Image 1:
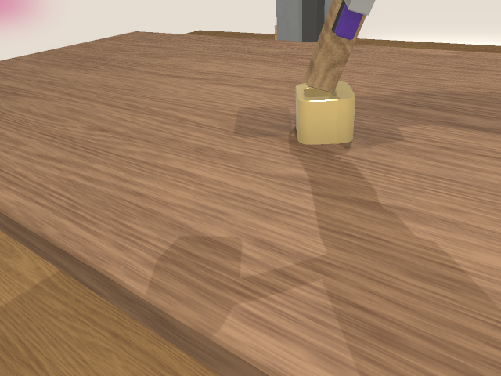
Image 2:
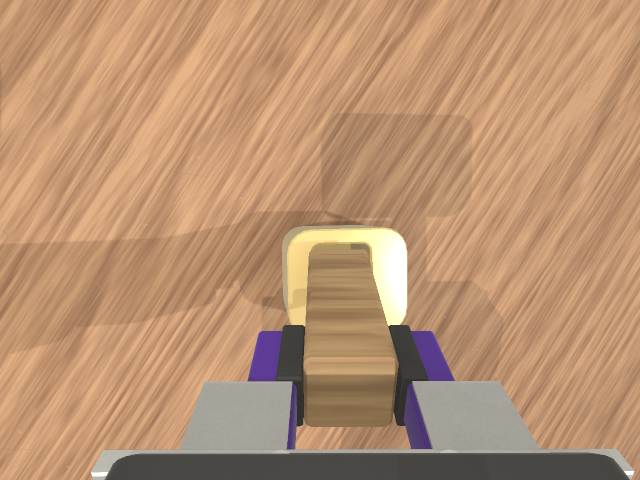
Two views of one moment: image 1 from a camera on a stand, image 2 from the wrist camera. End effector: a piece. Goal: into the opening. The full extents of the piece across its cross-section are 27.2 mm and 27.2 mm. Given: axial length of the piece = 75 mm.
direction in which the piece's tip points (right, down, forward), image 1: [-0.25, 0.75, 0.62]
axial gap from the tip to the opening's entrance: 9 mm

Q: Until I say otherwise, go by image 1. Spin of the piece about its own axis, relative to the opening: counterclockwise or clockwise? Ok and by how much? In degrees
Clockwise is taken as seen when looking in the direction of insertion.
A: 0 deg
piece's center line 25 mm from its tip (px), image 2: [340, 303]
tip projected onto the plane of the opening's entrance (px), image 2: [333, 271]
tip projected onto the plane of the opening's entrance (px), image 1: [318, 93]
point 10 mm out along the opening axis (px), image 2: [346, 277]
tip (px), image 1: [319, 84]
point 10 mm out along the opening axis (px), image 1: [320, 81]

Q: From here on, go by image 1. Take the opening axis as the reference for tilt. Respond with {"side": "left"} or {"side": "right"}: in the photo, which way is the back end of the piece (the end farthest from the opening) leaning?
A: {"side": "right"}
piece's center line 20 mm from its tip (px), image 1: [326, 64]

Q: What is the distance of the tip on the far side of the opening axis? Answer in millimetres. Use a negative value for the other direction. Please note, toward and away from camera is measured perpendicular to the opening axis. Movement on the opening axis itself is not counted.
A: -4

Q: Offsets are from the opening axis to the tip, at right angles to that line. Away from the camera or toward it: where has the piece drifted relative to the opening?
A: Toward it
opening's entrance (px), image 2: [342, 273]

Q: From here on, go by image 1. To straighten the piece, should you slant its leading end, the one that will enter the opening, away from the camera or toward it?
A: toward
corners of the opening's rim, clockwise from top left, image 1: [303, 88], [333, 86], [337, 95], [305, 97]
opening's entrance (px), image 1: [319, 91]
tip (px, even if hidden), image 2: [337, 274]
